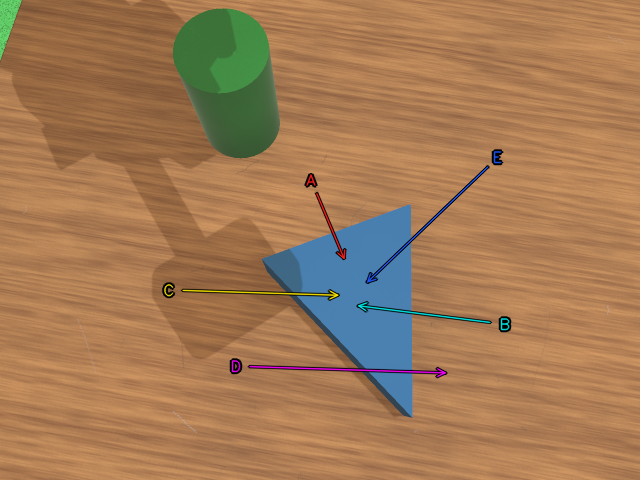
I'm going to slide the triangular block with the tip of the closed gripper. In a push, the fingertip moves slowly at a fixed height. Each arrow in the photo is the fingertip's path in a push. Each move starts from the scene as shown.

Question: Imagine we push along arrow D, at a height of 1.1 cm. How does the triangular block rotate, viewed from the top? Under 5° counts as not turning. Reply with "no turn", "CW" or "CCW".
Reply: CCW

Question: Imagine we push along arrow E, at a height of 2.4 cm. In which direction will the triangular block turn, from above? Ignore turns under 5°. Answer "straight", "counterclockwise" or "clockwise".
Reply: counterclockwise
